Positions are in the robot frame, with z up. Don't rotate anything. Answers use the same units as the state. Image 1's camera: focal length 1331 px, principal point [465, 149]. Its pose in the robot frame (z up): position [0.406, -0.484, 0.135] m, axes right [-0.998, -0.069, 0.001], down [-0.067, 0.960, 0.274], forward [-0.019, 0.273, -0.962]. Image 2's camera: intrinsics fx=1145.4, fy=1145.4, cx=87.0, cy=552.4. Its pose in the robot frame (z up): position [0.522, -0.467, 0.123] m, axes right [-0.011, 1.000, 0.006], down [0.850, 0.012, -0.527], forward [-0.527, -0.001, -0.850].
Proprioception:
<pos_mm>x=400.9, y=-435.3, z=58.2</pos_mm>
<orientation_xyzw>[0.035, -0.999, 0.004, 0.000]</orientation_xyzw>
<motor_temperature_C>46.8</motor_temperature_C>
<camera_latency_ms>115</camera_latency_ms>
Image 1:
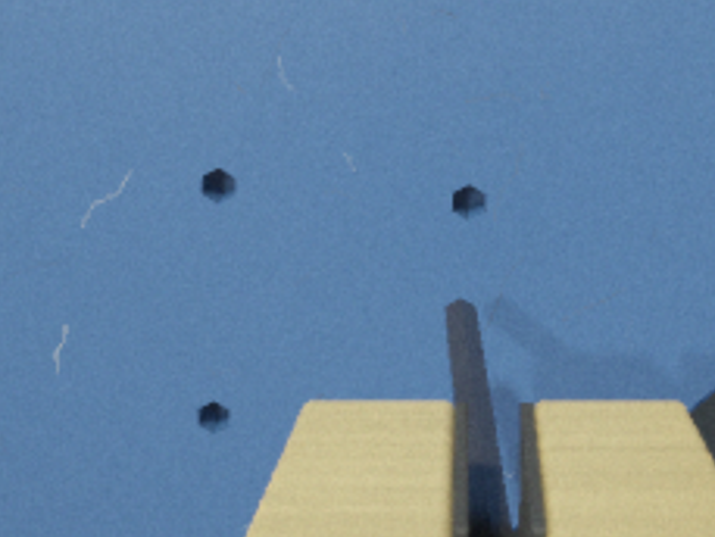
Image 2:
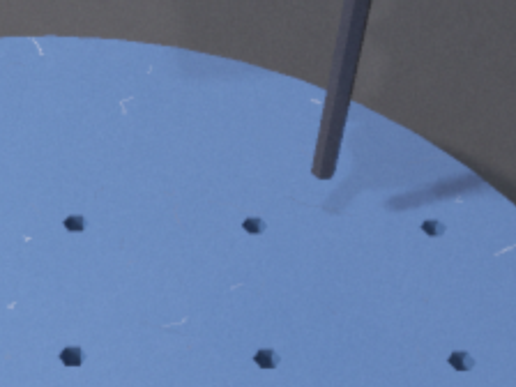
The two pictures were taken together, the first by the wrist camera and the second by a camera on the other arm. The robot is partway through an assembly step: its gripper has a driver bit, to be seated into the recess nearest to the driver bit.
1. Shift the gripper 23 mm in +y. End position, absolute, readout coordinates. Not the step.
x=400.9, y=-412.3, z=58.2
